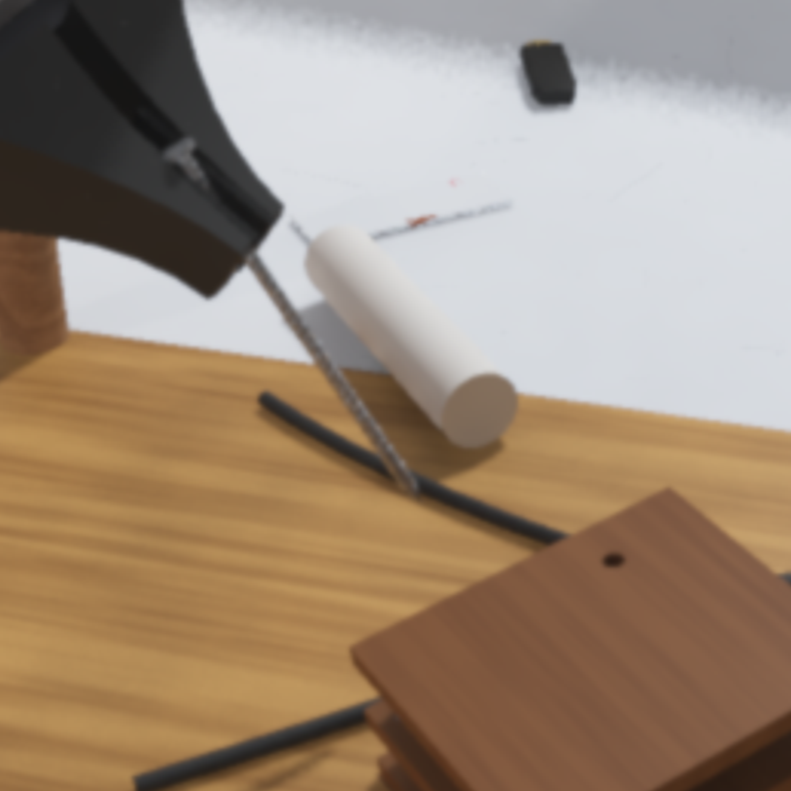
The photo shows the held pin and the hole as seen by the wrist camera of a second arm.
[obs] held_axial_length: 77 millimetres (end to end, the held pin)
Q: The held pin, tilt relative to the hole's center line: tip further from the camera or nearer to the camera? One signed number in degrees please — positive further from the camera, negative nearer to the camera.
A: -7
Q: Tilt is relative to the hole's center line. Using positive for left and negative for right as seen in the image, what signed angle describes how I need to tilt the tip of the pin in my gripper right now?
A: 21°
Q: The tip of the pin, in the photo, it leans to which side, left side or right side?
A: right
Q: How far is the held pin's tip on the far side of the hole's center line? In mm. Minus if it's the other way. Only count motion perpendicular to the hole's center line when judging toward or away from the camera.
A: 23.7
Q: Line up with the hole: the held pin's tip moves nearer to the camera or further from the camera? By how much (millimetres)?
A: Nearer, 23.7 mm
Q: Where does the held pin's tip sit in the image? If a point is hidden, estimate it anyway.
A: [420, 501]
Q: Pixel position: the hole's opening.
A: [613, 560]
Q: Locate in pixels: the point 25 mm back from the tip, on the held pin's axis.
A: [346, 395]
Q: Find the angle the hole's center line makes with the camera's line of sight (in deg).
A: 50 deg
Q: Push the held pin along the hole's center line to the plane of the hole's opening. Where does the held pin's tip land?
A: [421, 506]
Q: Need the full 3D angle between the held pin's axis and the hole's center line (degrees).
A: 22 deg
